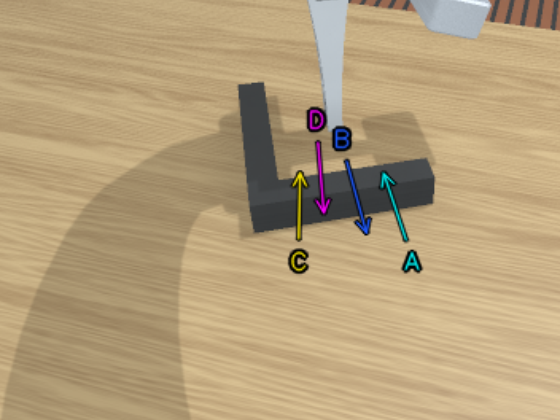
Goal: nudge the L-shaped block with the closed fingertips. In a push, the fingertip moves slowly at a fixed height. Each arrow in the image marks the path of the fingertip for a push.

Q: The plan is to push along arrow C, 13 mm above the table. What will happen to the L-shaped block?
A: It slides along with almost no turn.
